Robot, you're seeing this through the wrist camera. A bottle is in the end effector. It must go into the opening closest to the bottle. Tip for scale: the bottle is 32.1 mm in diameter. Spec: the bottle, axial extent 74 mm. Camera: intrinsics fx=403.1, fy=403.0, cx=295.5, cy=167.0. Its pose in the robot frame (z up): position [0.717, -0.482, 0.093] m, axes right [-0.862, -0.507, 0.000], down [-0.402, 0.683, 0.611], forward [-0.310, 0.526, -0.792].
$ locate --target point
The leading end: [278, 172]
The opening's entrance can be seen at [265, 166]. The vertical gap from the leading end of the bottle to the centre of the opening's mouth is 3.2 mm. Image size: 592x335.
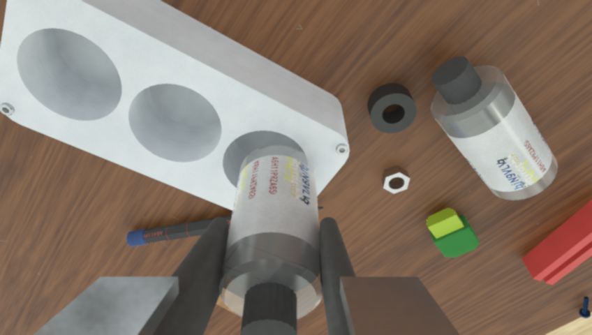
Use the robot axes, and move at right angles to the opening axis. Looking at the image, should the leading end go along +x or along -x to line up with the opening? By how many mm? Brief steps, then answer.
Move right ≈ -5.6 mm, along [-0.91, -0.42, 0.00]
Move farther from the camera ≈ -0.3 mm, along [-0.42, 0.91, 0.00]
x: -5.6 × -0.91 + -0.3 × -0.42 = 5.2 mm
Final answer: +x, 5.2 mm
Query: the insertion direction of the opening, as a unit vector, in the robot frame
[0.00, 0.00, -1.00]
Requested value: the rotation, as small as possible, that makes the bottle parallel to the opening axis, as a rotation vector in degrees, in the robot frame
[0, 0, 0]
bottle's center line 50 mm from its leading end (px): [272, 266]
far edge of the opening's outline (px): [263, 197]
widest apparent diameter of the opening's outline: 85 px
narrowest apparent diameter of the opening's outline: 67 px
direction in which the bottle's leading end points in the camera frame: [0.00, -0.61, 0.79]
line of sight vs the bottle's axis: 38 degrees
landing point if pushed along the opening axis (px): [278, 168]
